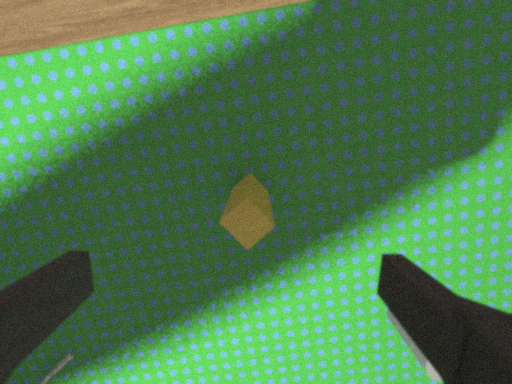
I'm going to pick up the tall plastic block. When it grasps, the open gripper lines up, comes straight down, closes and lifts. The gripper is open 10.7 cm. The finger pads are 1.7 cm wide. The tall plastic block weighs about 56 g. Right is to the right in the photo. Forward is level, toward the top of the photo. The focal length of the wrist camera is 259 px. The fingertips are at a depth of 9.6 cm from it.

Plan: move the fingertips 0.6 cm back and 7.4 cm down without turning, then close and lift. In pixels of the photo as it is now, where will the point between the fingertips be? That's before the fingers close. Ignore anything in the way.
(243, 221)

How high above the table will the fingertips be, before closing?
9.4 cm

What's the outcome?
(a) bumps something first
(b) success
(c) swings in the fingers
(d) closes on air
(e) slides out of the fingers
b
